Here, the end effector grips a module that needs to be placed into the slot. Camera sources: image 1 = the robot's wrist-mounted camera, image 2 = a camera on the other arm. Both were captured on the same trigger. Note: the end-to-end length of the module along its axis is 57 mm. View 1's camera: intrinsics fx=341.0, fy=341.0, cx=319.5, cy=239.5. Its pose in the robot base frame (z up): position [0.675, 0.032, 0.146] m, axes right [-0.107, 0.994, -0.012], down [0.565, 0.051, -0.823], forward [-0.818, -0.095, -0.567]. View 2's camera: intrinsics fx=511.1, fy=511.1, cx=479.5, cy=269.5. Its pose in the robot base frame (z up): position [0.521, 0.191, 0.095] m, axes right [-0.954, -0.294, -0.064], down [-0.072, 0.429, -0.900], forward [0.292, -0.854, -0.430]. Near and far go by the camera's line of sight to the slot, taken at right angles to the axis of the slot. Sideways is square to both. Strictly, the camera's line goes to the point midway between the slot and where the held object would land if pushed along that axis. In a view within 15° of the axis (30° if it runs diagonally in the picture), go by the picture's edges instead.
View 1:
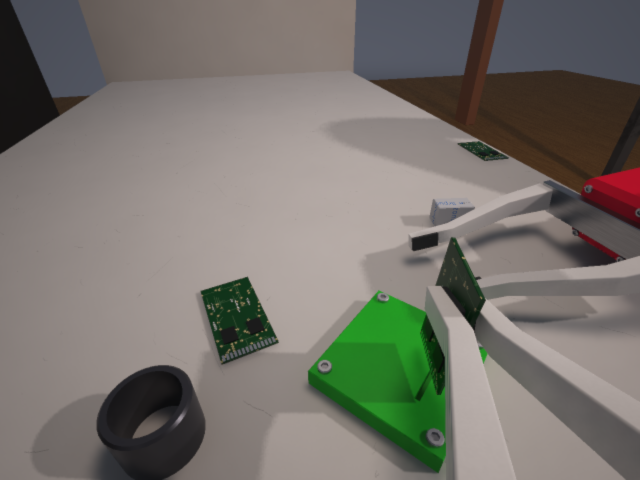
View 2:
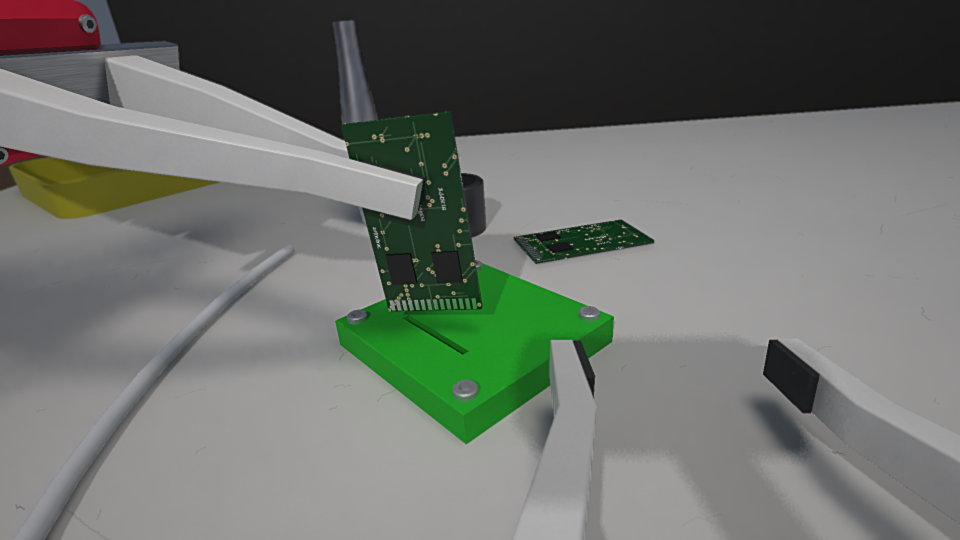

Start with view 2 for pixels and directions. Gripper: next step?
Swing the module's back end 5° right, pivoting on its leading end. Twist it 37° clockwise, as seen from its back end. Shift the module 1 mm left and 2 mm toward the camera. Then push it straight in.
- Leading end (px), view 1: [429, 361]
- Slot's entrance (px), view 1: [431, 373]
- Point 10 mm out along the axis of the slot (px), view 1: [435, 359]
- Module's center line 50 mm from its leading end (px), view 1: [460, 280]
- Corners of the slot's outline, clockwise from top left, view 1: [441, 349], [446, 351], [419, 401], [414, 398]
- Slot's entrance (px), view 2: [433, 333]
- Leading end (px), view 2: [435, 309]
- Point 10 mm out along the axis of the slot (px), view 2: [430, 305]
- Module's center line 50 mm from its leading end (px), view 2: [400, 146]
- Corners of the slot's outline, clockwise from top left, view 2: [402, 318], [408, 315], [469, 351], [462, 354]
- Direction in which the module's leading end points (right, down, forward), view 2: [0.14, 0.89, 0.44]
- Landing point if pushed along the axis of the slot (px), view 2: [437, 330]
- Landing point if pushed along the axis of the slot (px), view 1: [426, 372]
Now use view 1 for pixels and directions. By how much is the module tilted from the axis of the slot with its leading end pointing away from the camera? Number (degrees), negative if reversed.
3
